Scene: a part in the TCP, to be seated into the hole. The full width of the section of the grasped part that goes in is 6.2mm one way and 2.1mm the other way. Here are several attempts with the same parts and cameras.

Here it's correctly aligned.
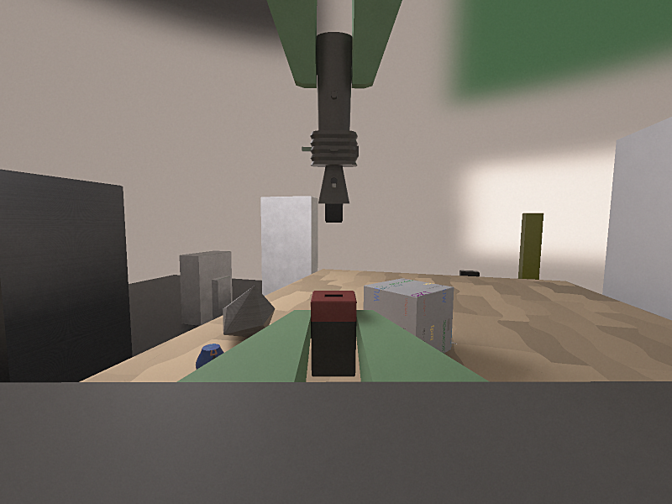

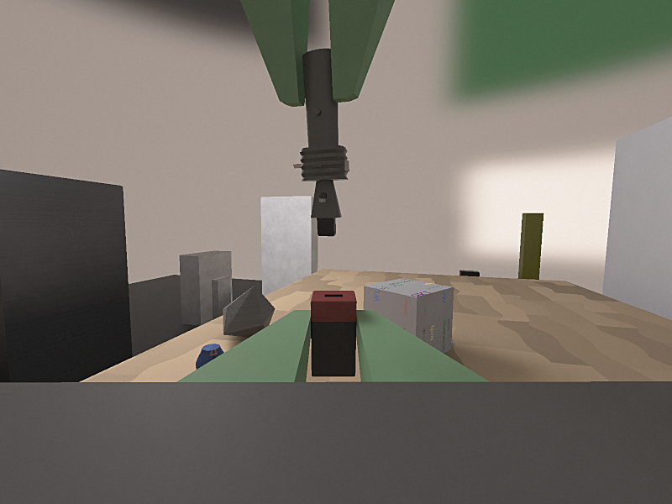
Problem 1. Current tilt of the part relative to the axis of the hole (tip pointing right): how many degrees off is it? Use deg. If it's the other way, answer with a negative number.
2
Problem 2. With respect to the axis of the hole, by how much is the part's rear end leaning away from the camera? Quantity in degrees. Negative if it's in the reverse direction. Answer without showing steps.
0
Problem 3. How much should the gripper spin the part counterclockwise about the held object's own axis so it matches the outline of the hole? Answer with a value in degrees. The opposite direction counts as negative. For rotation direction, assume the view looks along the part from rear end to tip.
18
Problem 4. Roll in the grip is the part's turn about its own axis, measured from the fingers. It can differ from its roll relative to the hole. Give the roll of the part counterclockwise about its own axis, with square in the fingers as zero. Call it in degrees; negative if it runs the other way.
0
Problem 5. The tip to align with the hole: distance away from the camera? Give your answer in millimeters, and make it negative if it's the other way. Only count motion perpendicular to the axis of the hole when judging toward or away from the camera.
0.2
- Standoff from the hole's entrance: 22.2 mm

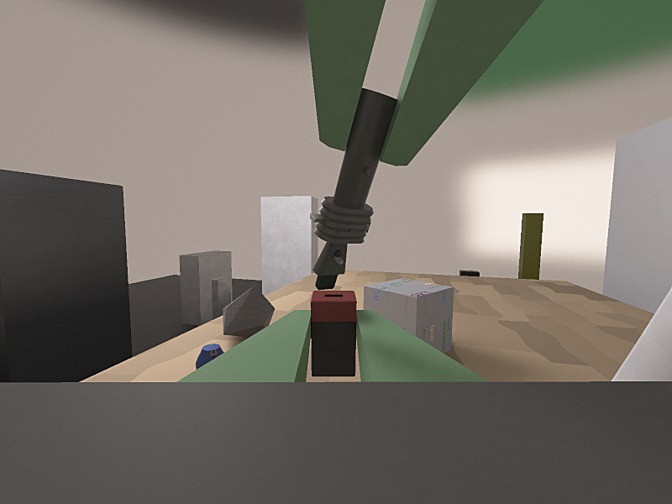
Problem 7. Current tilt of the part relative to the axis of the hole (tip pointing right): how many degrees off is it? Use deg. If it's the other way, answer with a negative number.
-14
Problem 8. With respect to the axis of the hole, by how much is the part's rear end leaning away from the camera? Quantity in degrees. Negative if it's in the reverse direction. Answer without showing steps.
-15
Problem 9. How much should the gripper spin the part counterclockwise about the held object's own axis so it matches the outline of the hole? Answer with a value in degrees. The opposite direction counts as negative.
-32
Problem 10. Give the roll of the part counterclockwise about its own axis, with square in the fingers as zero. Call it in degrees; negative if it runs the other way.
32
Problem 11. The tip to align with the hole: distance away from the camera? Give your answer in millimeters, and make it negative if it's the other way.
10.5
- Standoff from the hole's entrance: 6.5 mm

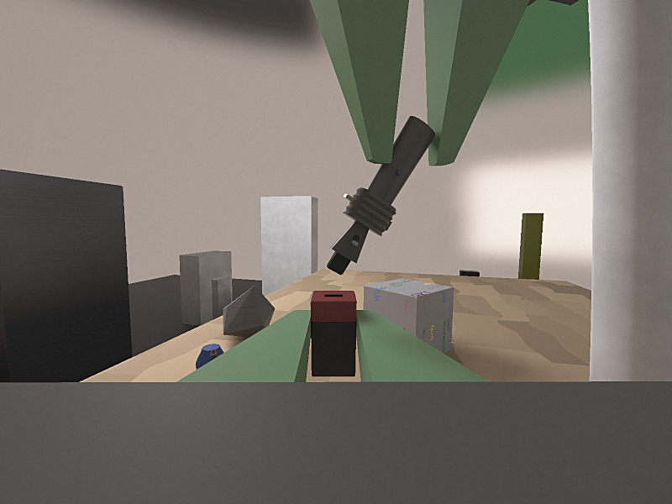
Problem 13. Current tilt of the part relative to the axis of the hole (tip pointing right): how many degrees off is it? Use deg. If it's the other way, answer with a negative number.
-31
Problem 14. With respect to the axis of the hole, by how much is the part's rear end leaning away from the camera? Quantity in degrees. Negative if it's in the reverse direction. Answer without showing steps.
6
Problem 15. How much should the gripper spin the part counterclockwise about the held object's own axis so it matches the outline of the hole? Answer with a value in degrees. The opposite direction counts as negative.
-15
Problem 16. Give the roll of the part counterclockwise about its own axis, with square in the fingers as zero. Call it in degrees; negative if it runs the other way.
-1
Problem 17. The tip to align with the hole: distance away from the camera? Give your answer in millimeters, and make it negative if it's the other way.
2.6
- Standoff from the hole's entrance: 10.0 mm

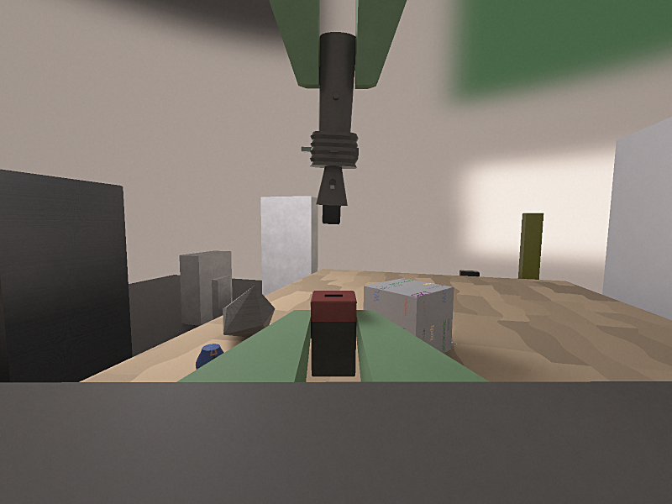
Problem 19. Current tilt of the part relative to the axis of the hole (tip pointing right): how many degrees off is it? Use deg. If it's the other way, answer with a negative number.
-2
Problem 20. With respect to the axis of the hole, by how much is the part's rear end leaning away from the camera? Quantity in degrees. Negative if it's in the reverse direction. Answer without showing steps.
0
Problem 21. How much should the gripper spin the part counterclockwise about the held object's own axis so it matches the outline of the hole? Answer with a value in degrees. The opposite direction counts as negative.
0
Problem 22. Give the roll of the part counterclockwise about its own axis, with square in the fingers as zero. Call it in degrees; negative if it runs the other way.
0
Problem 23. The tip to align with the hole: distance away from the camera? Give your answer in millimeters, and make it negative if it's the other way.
1.0
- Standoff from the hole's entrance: 26.4 mm

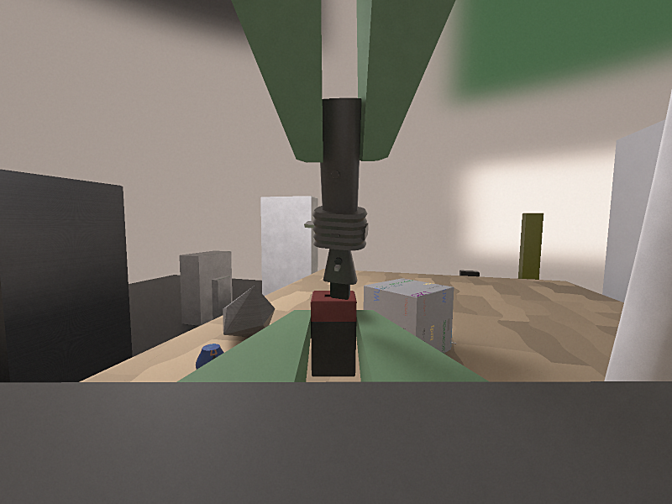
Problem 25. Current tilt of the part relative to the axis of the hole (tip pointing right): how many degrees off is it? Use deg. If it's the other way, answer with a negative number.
1
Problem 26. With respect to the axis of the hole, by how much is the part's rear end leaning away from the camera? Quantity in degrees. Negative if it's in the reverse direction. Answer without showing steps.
-12
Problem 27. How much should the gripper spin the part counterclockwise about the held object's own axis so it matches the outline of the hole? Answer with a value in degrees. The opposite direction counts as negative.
15
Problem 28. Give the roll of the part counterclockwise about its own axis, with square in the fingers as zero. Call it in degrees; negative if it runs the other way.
-23
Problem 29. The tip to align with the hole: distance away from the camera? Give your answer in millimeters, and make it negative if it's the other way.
11.2
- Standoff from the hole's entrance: 3.4 mm

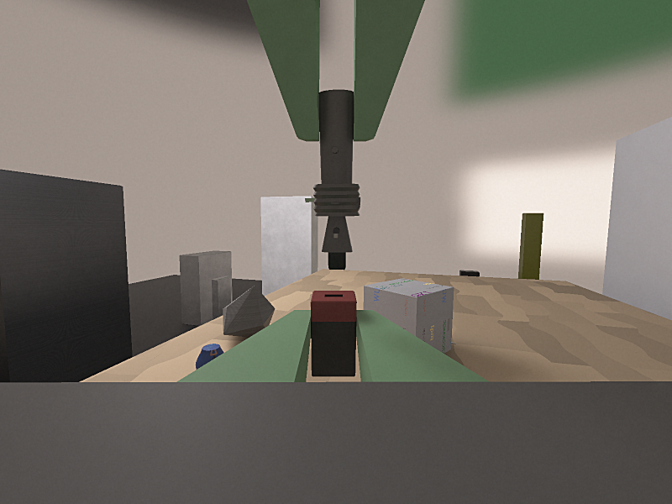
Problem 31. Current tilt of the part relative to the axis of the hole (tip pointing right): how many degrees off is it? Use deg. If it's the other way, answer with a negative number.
1
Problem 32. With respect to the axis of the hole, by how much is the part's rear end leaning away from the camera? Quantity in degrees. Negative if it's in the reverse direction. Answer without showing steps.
0
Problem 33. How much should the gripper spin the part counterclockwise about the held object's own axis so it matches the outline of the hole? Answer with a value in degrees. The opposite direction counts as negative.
7
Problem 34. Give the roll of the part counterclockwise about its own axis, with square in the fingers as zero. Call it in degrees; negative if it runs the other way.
-5
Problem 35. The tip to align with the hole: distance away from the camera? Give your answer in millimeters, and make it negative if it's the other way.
1.5
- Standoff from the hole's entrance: 10.5 mm

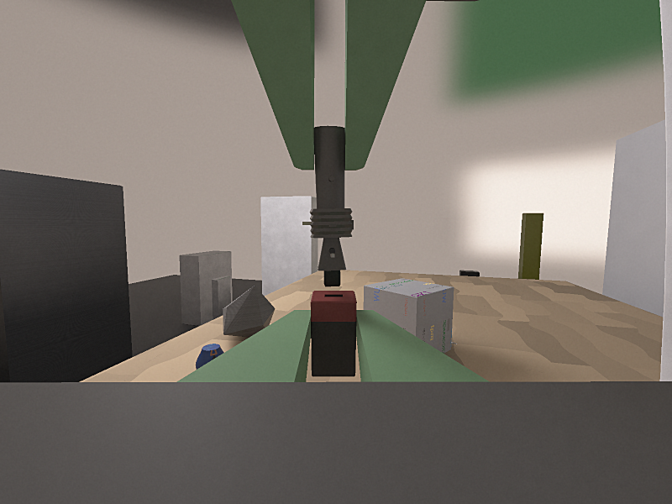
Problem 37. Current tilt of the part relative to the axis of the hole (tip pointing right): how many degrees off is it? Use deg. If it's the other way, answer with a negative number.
1
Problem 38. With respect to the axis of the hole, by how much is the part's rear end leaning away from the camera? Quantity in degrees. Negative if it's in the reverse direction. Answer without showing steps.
3
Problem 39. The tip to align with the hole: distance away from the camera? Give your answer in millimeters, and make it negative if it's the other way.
-5.4
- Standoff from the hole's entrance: 2.0 mm
